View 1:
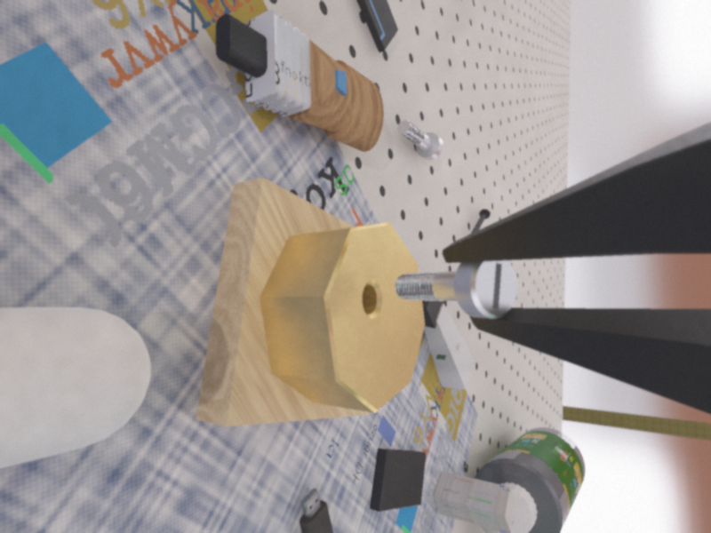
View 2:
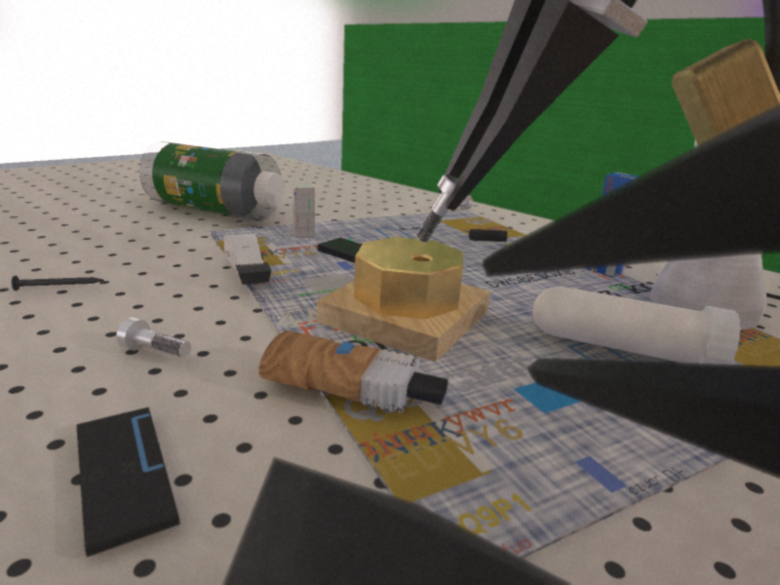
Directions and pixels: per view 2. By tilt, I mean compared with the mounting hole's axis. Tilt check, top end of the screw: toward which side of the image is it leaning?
Right
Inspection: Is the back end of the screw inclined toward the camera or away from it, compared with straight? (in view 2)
The back end is inclined 6° toward the camera.
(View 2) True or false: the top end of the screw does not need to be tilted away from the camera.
False
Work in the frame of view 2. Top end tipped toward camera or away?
toward
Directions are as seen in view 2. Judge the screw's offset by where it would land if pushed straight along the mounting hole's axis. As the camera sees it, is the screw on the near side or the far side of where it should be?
the near side
